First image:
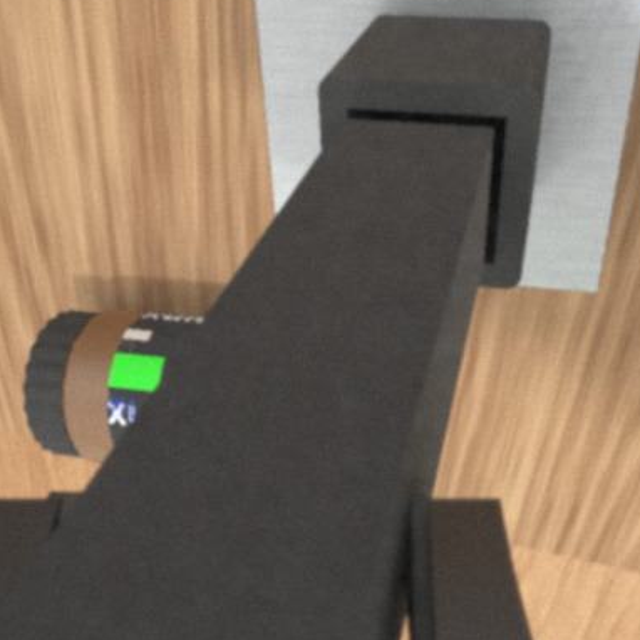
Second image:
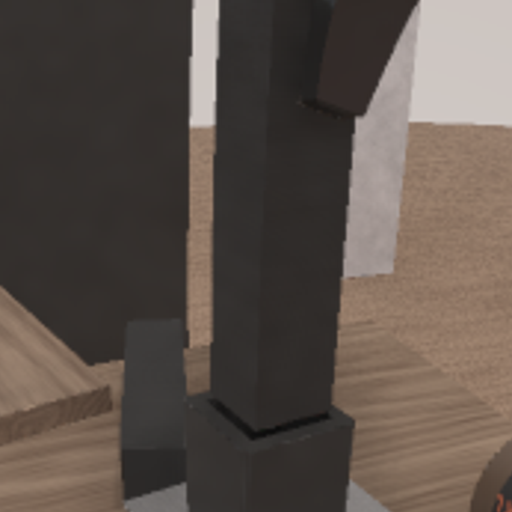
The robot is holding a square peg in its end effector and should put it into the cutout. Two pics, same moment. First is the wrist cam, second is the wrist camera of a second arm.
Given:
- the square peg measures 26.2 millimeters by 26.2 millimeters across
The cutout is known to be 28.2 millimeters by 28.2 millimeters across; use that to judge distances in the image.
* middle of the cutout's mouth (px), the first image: (423, 189)
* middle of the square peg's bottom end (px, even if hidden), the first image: (417, 192)
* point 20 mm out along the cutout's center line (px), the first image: (404, 238)
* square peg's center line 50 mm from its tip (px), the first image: (355, 342)
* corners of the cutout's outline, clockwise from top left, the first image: (347, 107), (507, 117), (494, 264), (351, 252)
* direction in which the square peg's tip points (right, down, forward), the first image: [0.21, -0.60, 0.77]
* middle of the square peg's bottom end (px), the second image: (270, 404)
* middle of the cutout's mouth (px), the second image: (268, 408)
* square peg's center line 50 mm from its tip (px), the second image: (277, 243)
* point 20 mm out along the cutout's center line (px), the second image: (270, 347)
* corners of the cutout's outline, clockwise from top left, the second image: (204, 400), (282, 380), (333, 418), (252, 441)
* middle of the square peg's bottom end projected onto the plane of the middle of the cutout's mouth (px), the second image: (269, 410)
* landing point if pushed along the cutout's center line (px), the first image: (418, 188)
